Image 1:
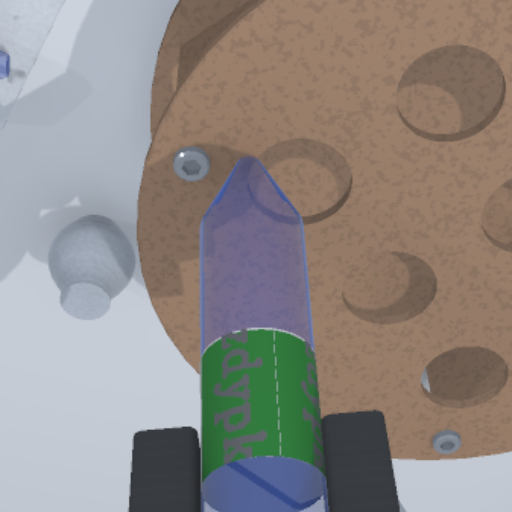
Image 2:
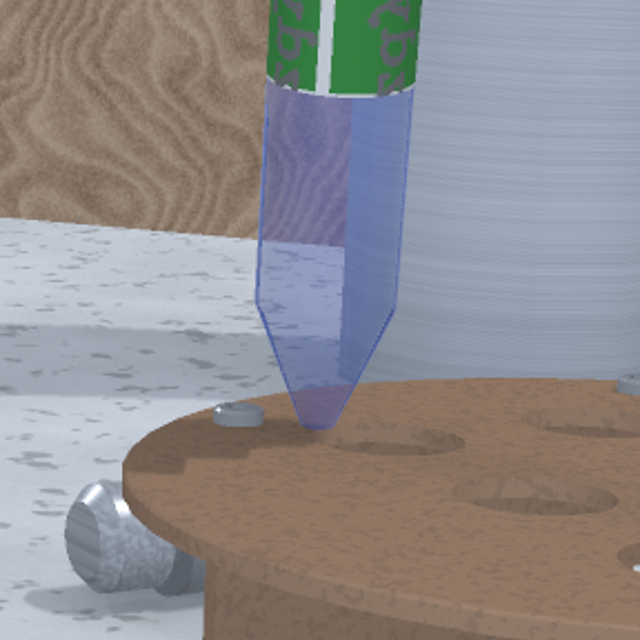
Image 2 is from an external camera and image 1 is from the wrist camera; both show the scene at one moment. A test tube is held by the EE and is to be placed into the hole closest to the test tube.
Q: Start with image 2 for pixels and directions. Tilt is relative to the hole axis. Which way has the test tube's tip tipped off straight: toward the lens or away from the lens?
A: Away from the lens, by 9.3°.
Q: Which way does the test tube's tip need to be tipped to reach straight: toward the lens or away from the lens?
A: Toward the lens, by 9.3°.
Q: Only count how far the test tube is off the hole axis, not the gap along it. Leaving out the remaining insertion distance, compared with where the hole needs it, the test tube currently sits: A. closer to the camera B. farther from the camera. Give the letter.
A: B
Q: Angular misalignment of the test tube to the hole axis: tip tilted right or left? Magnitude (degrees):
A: Left, 1.0°
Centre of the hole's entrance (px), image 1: (300, 183)
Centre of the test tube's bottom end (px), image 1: (248, 165)
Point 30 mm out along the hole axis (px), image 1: (307, 291)
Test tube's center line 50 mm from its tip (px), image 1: (259, 398)
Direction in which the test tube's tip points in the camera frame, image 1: [-0.09, -0.77, 0.63]
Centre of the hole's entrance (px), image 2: (388, 439)
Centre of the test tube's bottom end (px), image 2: (317, 423)
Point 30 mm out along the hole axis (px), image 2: (403, 194)
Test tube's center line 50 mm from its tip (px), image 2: (344, 22)
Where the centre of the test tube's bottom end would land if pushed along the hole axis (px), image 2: (317, 427)
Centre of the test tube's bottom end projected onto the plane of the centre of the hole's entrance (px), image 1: (248, 163)
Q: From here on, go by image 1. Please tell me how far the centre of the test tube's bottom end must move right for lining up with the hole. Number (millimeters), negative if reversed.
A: +9.1
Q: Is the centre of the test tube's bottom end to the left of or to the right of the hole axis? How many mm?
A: Left, 9.1 mm
